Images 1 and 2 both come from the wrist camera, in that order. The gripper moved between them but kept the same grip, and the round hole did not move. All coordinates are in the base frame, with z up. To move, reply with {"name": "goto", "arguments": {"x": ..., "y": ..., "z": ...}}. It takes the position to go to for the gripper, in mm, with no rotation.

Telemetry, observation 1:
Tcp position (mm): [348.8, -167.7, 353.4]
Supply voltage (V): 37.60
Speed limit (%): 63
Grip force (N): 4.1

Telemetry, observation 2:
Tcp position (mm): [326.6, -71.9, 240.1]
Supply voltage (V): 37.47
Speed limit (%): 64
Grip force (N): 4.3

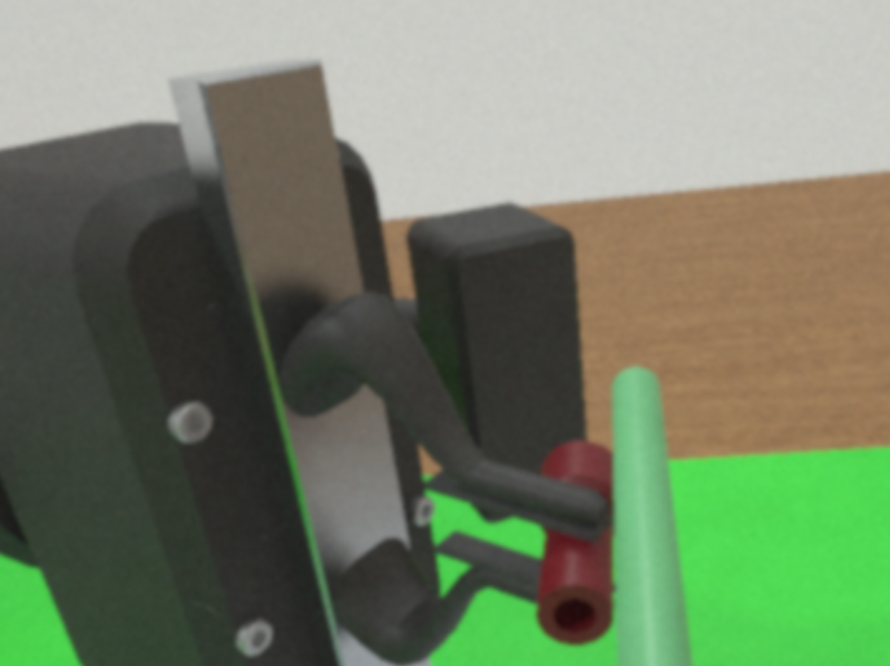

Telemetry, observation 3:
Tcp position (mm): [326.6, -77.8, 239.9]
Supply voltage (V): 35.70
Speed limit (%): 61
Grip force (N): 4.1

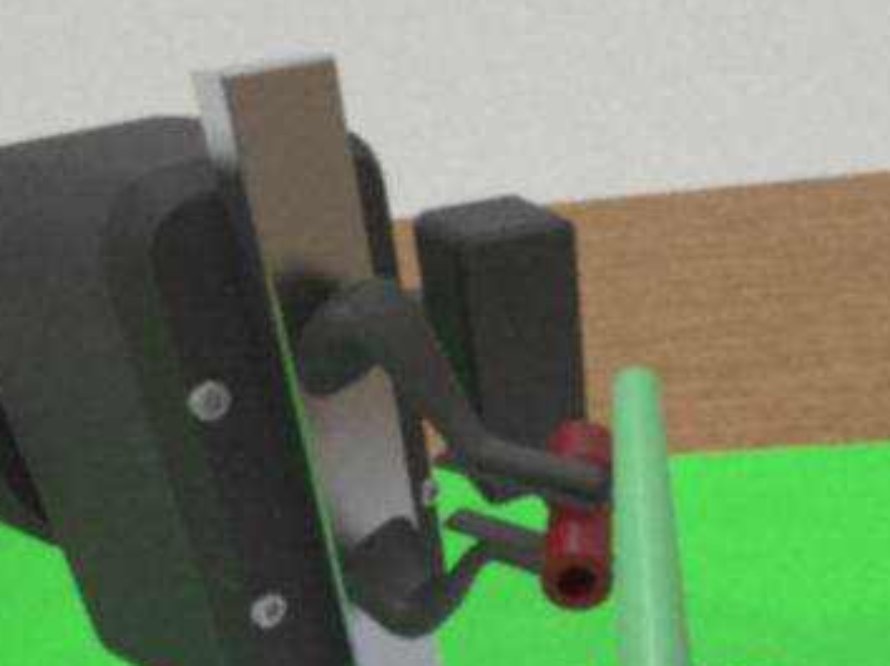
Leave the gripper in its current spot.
{"name": "goto", "arguments": {"x": 326.6, "y": -77.8, "z": 239.9}}
